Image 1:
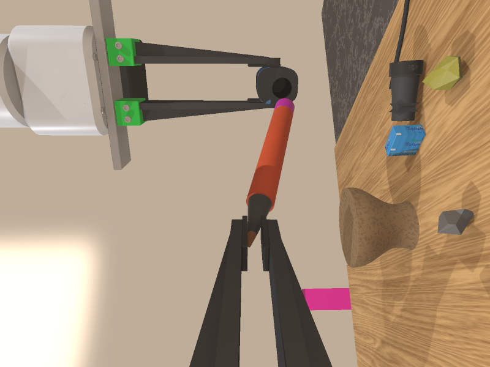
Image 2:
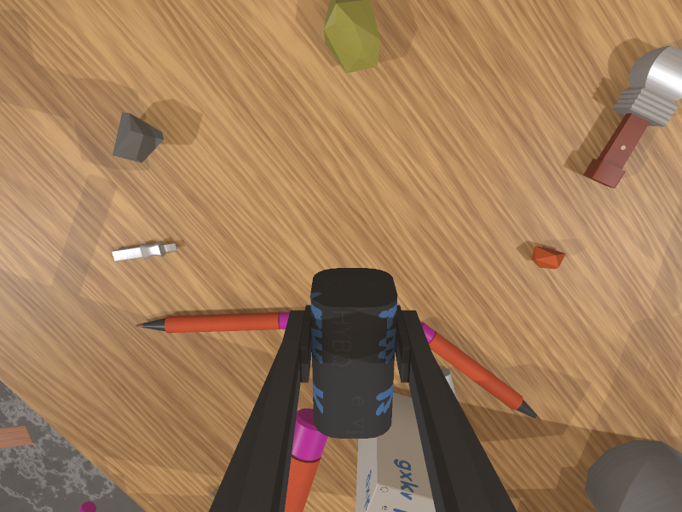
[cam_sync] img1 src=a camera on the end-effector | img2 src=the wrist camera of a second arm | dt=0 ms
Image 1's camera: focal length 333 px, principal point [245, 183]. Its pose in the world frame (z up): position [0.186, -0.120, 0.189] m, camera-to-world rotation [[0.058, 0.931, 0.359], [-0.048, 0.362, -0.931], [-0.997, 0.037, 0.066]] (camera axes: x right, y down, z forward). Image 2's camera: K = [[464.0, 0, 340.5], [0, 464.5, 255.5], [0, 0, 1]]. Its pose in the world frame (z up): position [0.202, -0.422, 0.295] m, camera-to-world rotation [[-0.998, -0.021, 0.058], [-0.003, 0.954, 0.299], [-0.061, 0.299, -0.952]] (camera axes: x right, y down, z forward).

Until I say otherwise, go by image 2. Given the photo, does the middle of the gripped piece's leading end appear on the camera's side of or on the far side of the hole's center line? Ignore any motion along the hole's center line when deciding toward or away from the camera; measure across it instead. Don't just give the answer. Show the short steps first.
Leading end at [313, 417], hole at [348, 401]
Gap along the axis ≈ 6.8 mm
Pushed straight in, it lands at [313, 398]
Its miss has a component of 4.2 px away from the camera
Scale that way ≈ 2.12 px/mm
Offset = 4.2 / 2.12 = 2.0 mm
=> Far side
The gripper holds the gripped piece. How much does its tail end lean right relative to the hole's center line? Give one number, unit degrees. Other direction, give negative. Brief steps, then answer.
Leading end at [313, 417]
20 mm back along its center line: [294, 475]
If it were straight, that would be at [315, 468]
The difference has a component of 19.7 px left
At about 3.18 px/mm, that's 19.7 / 3.18 = 6.2 mm
Its tail end leans asin(6.2 / 20) = 18° that way, so its leading end points right
=> -18
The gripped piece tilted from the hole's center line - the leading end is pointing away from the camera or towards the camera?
Away
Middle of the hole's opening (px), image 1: [282, 88]
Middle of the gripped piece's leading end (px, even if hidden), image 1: [285, 106]
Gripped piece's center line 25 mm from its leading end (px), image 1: [280, 126]
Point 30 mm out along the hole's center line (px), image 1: [287, 93]
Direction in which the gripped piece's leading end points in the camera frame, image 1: [0.21, -0.62, 0.76]
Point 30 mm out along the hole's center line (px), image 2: [347, 480]
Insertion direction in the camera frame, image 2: [0.00, -0.94, -0.34]
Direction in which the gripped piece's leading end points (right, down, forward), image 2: [0.30, -0.94, -0.13]
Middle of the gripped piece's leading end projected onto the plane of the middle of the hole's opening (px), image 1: [283, 105]
